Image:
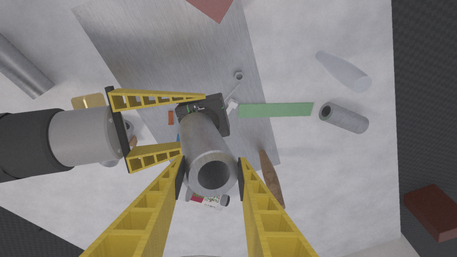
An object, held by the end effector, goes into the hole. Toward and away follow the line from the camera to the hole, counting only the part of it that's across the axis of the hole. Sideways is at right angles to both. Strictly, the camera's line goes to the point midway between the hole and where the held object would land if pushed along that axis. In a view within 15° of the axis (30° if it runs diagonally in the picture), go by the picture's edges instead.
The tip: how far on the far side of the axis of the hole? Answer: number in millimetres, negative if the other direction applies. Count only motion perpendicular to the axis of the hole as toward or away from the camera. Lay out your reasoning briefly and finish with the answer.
Tip at [196, 129], hole at [202, 122]
Gap along the axis ≈ 13.0 mm
Pushed straight in, it lands at [197, 125]
Its miss has a component of 3.6 px away from the camera
Scale that way ≈ 0.87 px/mm
Offset = 3.6 / 0.87 = 4.1 mm
Final answer: +4.1
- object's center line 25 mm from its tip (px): [199, 138]
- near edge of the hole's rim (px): [208, 107]
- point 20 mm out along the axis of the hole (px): [200, 129]
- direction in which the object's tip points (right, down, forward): [-0.27, -0.34, 0.90]
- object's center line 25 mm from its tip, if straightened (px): [192, 138]
